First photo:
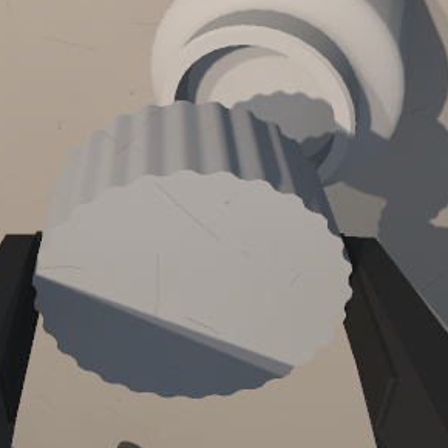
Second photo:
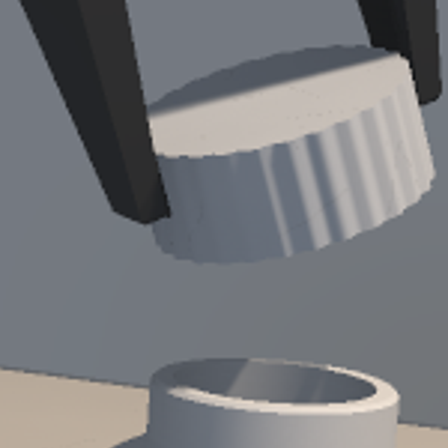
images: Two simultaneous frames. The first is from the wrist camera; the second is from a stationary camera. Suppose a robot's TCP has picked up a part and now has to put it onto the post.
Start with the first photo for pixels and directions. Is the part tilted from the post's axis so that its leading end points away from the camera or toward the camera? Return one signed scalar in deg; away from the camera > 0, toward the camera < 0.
7
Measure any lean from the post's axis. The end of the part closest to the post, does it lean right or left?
It leans left.
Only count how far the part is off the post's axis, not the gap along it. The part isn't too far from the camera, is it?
Yes, it is.
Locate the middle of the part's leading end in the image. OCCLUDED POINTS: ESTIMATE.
(187, 218)
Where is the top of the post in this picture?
(250, 121)
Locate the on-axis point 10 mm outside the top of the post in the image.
(238, 146)
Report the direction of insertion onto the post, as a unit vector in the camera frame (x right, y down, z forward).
[0.37, -0.49, 0.79]
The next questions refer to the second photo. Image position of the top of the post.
(275, 382)
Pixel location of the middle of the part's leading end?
(294, 205)
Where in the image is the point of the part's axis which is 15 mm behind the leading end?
(272, 119)
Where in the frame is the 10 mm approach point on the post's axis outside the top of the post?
(279, 322)
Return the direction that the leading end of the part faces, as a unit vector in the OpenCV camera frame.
[0.24, 0.88, 0.42]
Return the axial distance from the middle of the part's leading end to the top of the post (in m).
0.0285 m
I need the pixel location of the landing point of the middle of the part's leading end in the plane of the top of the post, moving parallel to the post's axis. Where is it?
(281, 376)
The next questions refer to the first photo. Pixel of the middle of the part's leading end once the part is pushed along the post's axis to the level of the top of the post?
(231, 136)
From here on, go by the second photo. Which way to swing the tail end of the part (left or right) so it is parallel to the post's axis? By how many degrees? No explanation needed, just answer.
right, 18 degrees
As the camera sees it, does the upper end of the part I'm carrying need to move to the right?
Yes
